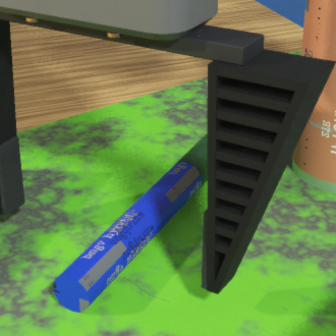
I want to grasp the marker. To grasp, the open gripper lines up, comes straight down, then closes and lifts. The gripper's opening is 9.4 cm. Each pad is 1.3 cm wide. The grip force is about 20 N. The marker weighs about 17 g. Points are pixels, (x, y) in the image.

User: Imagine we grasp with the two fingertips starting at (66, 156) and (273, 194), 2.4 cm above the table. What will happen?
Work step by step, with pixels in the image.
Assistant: Way in: clear.
Between the pads: nothing. They close 0.8 cm short of it.
Answer: The fingers miss it, and close on air.
